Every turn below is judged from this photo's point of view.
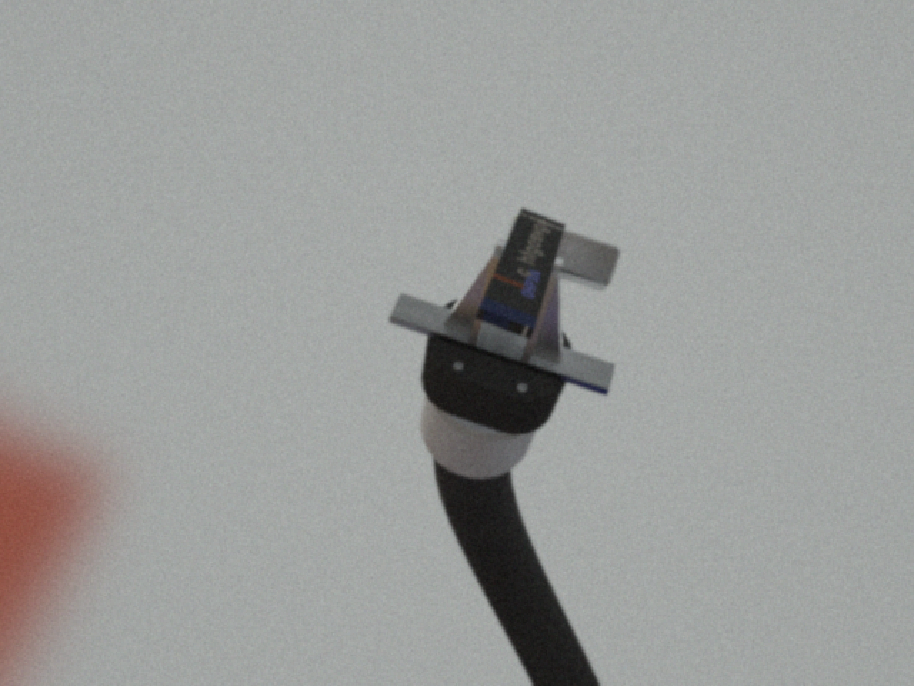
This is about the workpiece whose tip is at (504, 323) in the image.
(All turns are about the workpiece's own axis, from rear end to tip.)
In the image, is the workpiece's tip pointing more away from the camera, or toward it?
Toward

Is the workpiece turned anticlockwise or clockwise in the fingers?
Clockwise

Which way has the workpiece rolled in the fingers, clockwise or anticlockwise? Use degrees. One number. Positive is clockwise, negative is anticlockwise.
4
